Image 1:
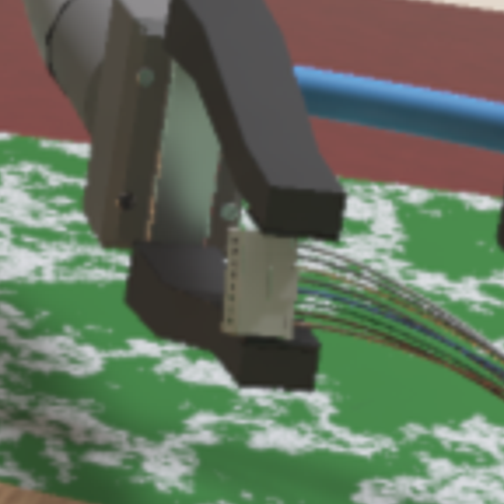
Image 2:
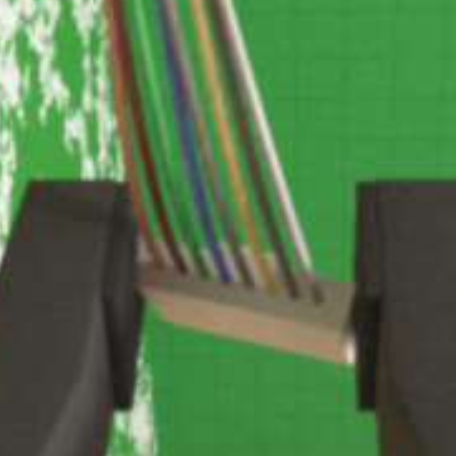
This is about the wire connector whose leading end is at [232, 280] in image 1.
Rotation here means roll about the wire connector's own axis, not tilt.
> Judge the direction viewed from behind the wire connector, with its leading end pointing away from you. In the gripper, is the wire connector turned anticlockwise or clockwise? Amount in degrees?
Clockwise, 15 degrees

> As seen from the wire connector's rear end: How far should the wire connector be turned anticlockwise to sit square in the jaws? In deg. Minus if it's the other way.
15
